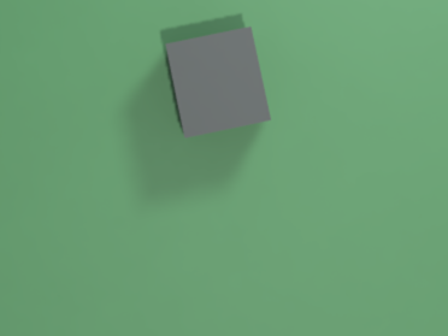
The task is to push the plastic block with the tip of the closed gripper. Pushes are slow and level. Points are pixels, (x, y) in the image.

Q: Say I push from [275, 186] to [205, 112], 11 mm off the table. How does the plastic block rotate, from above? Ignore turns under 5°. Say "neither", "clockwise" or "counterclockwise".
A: clockwise
